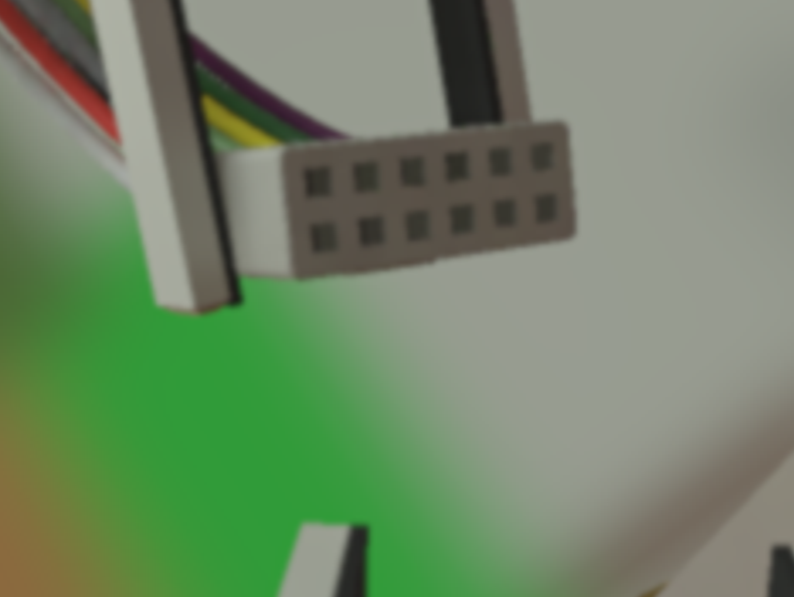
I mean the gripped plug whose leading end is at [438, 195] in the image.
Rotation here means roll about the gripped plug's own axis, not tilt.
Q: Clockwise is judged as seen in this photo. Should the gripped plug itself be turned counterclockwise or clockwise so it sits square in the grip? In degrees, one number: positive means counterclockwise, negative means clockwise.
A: 6

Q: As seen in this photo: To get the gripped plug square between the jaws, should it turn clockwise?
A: No

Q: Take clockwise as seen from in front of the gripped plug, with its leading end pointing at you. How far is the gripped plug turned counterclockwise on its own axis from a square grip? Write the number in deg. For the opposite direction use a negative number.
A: -6
